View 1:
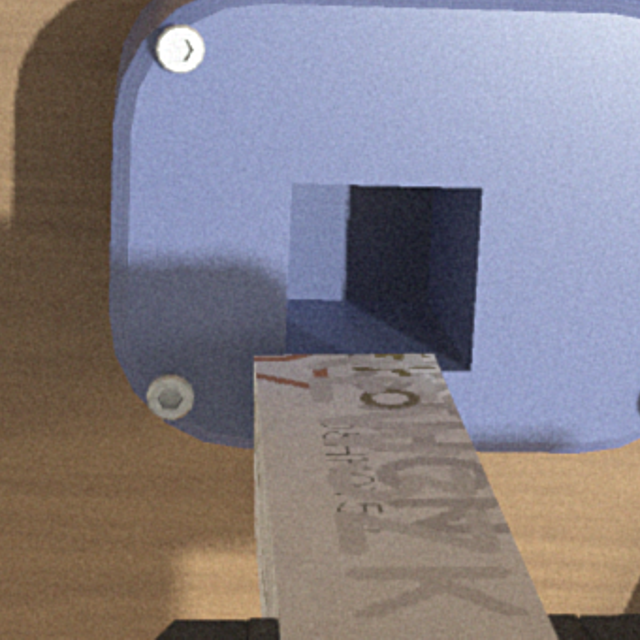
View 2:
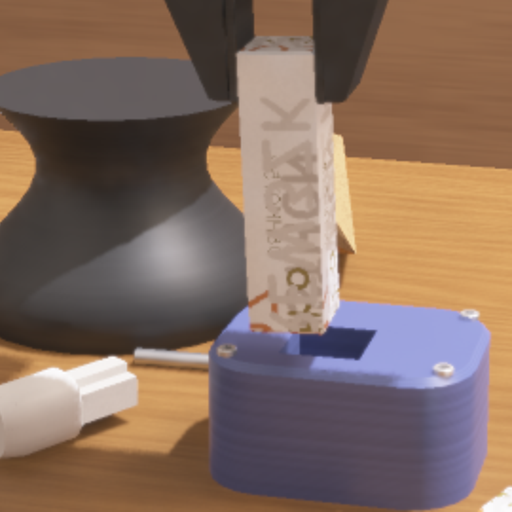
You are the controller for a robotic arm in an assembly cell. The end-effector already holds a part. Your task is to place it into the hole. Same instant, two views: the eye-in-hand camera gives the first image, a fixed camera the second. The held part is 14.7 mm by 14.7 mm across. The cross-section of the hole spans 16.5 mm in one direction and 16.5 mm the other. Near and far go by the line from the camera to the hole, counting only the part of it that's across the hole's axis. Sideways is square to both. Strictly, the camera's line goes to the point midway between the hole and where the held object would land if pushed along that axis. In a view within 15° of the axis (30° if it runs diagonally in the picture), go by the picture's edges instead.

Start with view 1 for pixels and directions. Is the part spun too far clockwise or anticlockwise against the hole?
anticlockwise
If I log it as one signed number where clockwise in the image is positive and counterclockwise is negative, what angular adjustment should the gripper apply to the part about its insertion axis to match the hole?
2°
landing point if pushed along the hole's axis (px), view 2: (295, 360)
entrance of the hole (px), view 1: (382, 278)
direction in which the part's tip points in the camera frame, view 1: [-0.01, -0.18, 0.98]
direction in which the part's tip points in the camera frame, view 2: [0.02, 0.98, 0.22]
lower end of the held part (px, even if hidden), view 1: (342, 437)
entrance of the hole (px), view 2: (328, 341)
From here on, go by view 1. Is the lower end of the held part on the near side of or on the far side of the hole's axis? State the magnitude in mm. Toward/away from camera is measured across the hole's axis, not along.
far side, 8.6 mm
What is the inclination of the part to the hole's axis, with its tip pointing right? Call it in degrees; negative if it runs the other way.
2
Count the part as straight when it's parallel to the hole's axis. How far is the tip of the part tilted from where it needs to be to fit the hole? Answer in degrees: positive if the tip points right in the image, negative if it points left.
+2°
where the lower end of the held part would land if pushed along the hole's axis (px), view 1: (330, 403)
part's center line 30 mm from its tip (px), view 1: (380, 602)
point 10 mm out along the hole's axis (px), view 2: (329, 294)
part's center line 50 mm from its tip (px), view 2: (284, 72)
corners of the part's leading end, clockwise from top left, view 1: (260, 359), (425, 358), (423, 513), (260, 515)
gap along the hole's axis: 8.4 mm
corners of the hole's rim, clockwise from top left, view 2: (299, 323), (377, 330), (359, 360), (278, 353)
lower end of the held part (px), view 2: (295, 320)
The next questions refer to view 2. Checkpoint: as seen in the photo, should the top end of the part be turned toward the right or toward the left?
right
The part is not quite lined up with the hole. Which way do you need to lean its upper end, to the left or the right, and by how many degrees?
To the right, 2°
